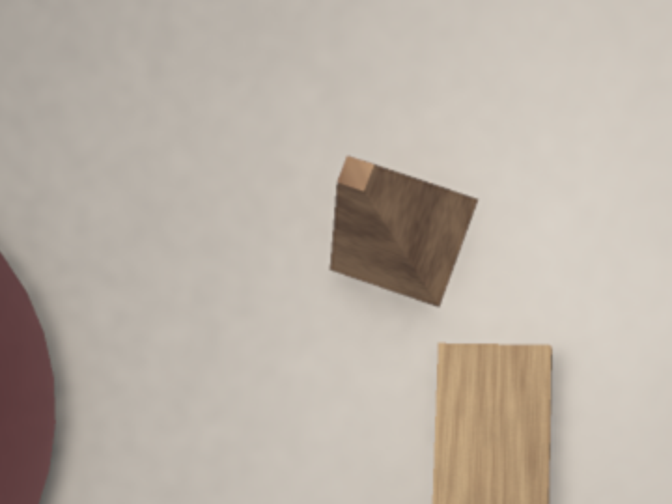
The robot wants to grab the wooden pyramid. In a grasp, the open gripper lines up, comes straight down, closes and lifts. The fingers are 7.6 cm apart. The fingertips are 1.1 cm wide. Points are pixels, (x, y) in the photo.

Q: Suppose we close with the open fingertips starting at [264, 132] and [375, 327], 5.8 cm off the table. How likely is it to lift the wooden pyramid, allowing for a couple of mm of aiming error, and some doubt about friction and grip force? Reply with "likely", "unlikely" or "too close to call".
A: unlikely
